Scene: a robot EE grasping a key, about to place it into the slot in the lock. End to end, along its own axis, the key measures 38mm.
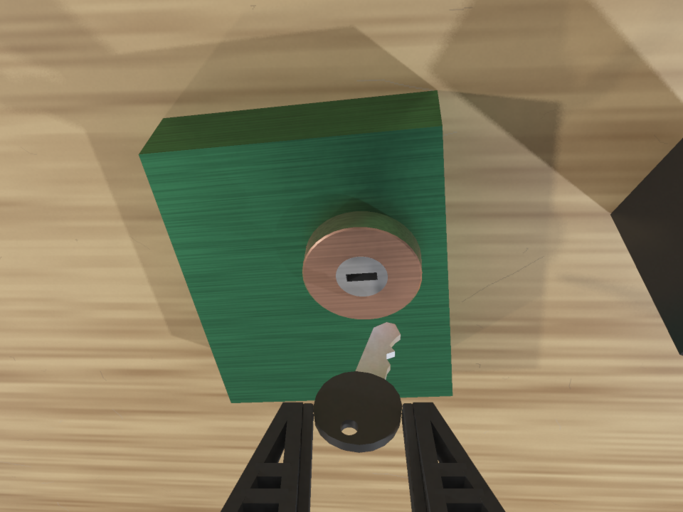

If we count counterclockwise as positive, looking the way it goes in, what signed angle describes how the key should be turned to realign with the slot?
8°
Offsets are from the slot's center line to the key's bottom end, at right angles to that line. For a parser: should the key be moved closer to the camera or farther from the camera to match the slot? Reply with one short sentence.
It should be moved closer to the camera.
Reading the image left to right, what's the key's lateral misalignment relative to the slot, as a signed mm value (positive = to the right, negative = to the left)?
+8.0 mm
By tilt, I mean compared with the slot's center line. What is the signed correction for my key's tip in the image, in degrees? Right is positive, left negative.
-15°
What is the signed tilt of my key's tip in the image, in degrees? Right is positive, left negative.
15°
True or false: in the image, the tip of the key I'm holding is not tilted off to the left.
True
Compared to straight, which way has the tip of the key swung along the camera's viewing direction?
Toward the camera
